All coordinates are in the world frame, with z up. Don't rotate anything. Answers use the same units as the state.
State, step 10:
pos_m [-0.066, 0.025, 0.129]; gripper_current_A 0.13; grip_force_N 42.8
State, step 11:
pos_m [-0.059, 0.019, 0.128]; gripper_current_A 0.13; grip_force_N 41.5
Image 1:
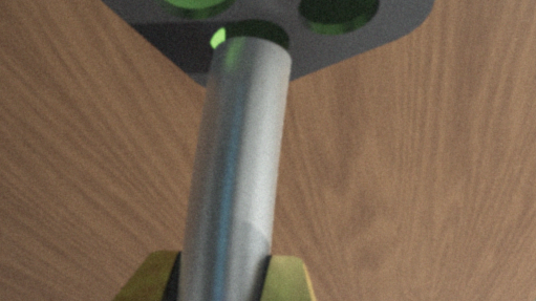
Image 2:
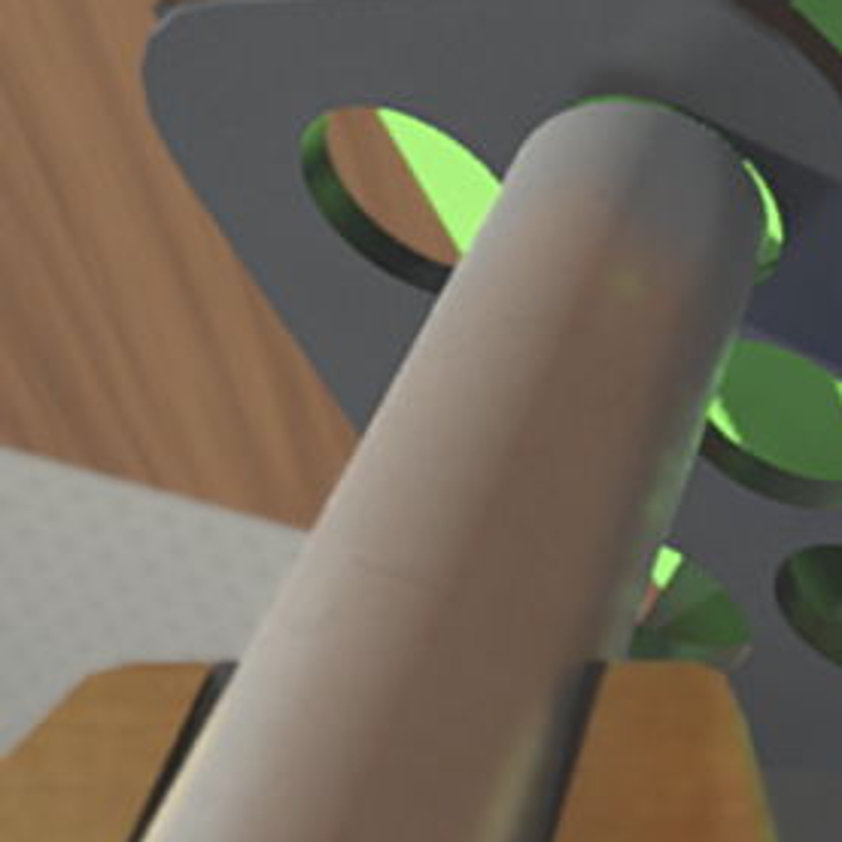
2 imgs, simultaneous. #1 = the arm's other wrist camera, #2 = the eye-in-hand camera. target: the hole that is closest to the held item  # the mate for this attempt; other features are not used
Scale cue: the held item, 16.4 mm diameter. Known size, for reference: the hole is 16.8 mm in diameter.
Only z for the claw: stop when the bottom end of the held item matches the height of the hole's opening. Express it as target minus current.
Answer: [0.000, 0.000, -0.002]
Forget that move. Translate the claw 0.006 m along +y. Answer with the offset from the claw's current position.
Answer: [0.000, 0.006, 0.000]
